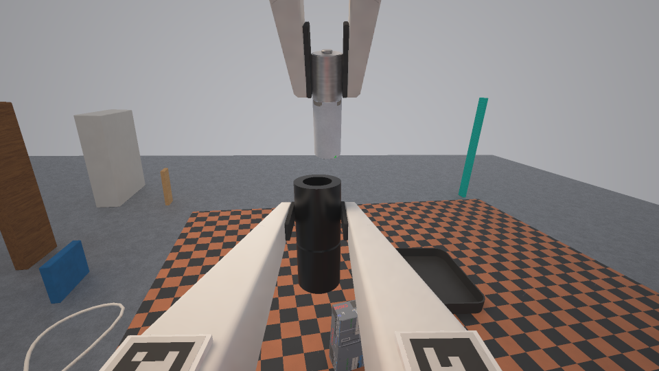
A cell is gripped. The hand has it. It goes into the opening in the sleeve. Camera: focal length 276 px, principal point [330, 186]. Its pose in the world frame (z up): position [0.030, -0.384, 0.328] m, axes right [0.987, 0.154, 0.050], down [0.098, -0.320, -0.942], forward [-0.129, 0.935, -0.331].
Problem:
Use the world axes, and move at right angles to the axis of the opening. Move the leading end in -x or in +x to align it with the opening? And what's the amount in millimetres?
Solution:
-x, 5 mm

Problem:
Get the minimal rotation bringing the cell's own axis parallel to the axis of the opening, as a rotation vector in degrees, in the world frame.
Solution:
[-16, -3, -1]

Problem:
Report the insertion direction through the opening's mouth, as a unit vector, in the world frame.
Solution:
[0.05, 0.00, -1.00]

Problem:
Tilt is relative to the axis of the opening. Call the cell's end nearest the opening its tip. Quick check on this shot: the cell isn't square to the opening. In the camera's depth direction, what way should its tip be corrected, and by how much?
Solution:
Toward the camera, 16°

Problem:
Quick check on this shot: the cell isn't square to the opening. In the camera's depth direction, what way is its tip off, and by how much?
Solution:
Away from the camera, 16°

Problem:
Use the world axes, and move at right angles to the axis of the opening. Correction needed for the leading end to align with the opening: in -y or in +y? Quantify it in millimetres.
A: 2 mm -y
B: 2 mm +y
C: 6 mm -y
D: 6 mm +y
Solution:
C

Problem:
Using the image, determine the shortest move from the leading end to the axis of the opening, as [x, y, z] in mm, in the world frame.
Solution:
[-4.7, -6.2, -0.3]

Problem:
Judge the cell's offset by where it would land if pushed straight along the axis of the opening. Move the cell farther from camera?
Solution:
No

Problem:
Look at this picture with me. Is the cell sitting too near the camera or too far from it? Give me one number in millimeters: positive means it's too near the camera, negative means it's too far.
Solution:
-5 mm

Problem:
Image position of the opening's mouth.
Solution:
[317, 181]

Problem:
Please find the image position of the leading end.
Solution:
[327, 153]

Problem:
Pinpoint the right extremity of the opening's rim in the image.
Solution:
[332, 180]

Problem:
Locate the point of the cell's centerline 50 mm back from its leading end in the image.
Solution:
[326, 53]

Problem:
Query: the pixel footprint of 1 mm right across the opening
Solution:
1.8

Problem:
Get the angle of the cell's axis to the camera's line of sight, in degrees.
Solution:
62°

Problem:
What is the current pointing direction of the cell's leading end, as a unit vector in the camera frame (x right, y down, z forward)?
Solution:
[0.00, 0.82, 0.57]

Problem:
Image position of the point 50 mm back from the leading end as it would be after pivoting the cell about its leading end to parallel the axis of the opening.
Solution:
[327, 52]

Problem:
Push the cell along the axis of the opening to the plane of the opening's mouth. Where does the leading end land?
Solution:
[327, 178]
